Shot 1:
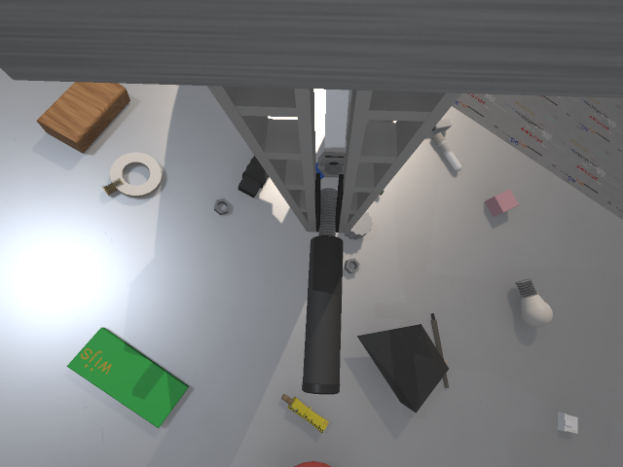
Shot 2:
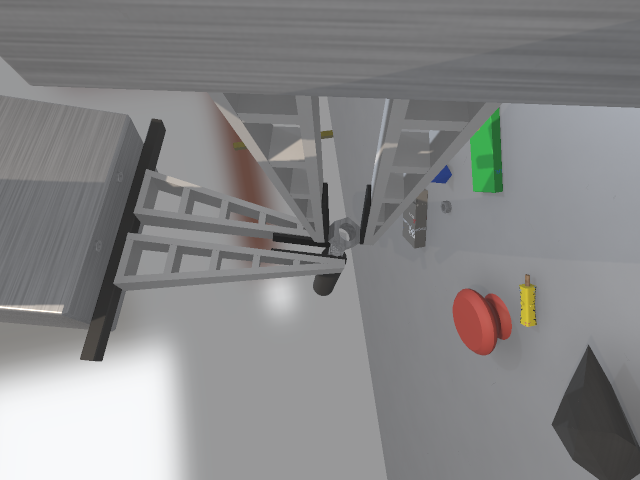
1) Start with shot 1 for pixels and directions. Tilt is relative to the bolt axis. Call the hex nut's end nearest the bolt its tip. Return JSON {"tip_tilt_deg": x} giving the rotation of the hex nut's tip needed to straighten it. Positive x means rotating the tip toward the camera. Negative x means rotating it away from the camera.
{"tip_tilt_deg": -17}
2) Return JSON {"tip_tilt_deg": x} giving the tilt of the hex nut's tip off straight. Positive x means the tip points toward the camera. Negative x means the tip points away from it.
{"tip_tilt_deg": 17}
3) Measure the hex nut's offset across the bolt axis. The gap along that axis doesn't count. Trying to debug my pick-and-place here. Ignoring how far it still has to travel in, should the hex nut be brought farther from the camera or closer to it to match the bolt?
Farther
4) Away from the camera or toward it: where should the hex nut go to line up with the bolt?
Away from it
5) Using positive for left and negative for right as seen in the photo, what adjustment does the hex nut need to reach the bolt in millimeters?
+1.7 mm
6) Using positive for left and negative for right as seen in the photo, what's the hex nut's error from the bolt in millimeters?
-1.7 mm
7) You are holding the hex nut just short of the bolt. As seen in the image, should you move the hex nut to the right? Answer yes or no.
No
